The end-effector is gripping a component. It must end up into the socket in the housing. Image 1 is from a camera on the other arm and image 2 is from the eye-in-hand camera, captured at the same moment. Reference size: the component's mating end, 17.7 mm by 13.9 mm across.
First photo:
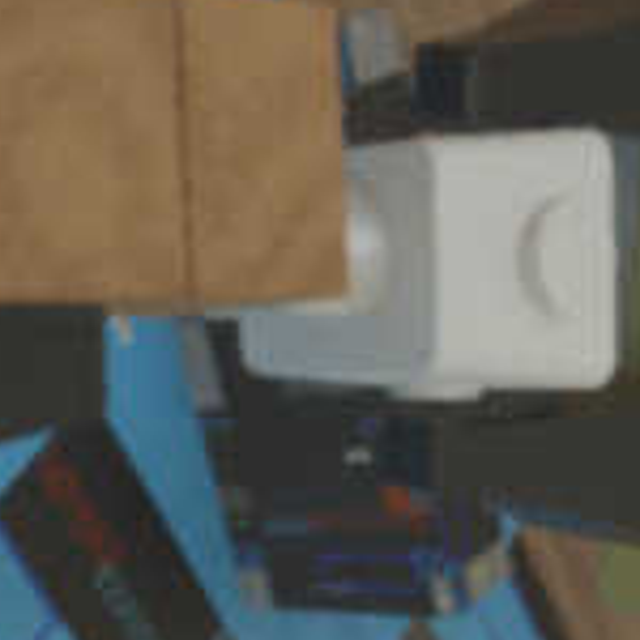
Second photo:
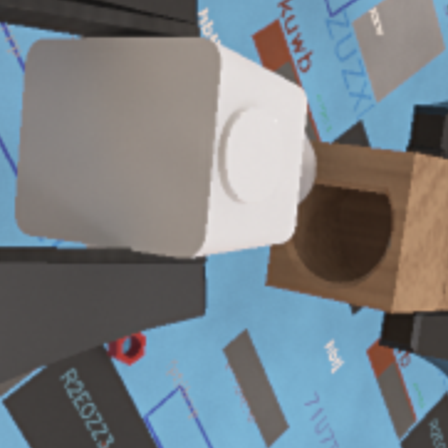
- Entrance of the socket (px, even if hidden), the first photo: [249, 170]
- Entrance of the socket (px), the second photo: [336, 222]

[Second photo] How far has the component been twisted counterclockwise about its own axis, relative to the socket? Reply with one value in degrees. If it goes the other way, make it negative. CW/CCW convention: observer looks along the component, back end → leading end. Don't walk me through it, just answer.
2.7

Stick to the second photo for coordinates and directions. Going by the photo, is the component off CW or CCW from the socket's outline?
It's off 2.7° CCW.
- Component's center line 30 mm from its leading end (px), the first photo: [444, 264]
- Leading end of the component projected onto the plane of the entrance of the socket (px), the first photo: [186, 260]
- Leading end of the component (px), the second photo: [281, 168]

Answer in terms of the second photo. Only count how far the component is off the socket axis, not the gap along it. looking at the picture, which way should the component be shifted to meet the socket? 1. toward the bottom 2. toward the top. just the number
1

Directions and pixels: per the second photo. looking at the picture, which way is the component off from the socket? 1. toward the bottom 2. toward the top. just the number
2
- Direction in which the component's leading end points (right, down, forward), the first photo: [-0.73, 0.03, -0.68]
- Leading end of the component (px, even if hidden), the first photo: [210, 260]
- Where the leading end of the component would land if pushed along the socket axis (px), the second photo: [292, 170]

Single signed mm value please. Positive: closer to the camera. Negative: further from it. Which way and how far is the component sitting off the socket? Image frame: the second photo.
-9.1
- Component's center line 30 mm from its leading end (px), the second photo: [144, 148]
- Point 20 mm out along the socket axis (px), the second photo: [256, 215]
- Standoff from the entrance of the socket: 2.8 mm
